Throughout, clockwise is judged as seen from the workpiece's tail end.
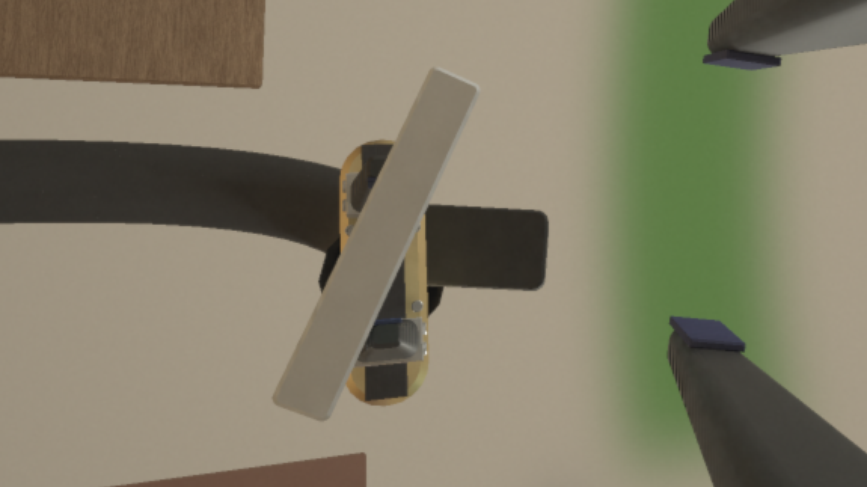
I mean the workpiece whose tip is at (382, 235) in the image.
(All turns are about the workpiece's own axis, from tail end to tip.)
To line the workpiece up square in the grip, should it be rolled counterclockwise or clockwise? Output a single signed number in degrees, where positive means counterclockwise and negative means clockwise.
-26
